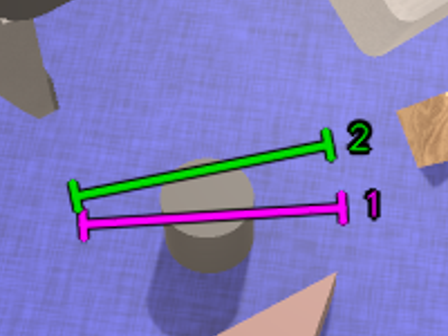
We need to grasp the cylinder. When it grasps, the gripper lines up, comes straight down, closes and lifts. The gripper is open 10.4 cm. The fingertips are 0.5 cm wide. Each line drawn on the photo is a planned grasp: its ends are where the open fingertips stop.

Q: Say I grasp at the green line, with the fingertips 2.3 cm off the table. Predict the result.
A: A finger catches its edge, and pushes it aside.
